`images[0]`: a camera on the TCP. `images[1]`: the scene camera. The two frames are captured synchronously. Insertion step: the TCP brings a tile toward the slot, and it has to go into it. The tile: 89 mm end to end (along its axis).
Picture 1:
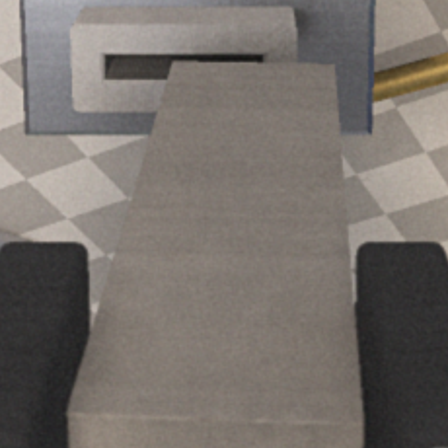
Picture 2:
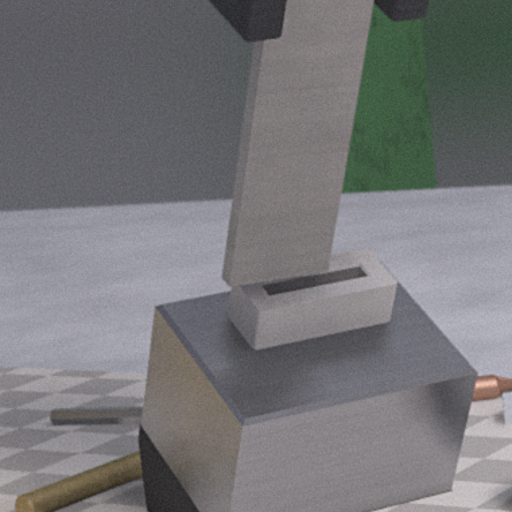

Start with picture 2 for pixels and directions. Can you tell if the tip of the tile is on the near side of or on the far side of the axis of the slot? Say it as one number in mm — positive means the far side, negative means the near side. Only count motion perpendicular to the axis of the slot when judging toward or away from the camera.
-7
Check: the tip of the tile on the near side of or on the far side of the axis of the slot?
Near side
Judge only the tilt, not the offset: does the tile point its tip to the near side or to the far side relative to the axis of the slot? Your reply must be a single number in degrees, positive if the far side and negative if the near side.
-5
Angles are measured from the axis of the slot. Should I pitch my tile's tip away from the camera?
Yes.
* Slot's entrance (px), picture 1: (184, 68)
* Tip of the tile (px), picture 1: (253, 73)
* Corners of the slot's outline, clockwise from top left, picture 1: (103, 55), (264, 55), (264, 80), (104, 80)
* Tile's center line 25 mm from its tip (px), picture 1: (246, 137)
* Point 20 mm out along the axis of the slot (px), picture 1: (176, 107)
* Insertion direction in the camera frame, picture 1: [0.00, -0.19, 0.98]
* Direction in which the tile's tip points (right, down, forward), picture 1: [0.05, -0.27, 0.96]
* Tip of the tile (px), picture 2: (275, 275)
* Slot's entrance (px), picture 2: (315, 279)
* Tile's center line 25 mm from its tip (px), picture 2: (288, 187)
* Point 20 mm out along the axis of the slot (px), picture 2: (326, 213)
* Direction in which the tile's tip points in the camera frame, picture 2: [-0.14, 0.85, 0.51]
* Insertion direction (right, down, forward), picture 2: [-0.13, 0.80, 0.59]
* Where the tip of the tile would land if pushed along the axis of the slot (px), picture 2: (273, 288)
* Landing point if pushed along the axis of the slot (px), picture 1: (253, 66)
